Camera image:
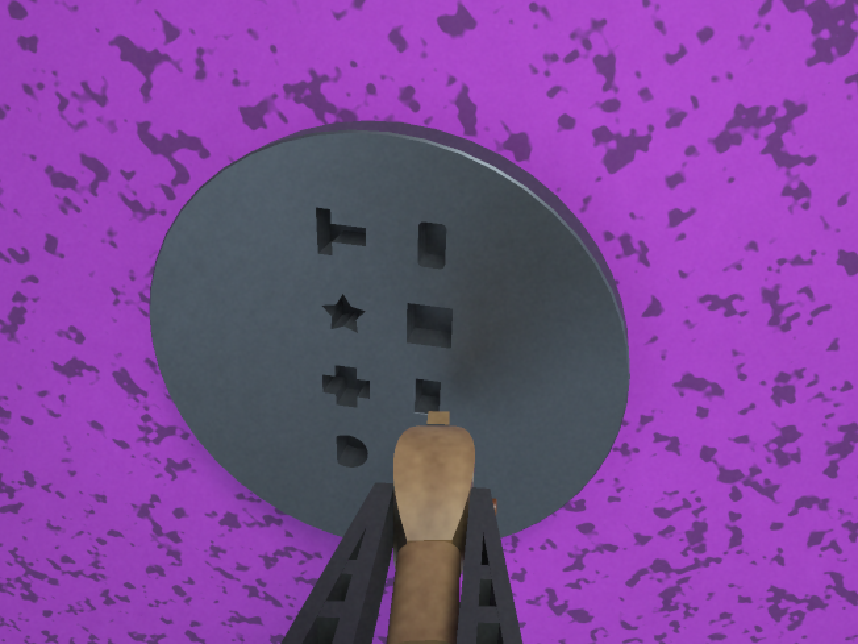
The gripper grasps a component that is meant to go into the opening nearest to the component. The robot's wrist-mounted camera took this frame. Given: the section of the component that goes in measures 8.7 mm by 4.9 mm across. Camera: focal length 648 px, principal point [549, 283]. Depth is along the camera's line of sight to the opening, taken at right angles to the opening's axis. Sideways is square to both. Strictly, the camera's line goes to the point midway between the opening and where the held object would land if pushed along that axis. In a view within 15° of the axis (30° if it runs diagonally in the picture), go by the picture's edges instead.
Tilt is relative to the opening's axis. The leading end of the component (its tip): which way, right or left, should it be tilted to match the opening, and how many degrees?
Right, 10°
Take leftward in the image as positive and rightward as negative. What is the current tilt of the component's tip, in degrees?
10°
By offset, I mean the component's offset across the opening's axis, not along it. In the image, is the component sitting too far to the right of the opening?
Yes
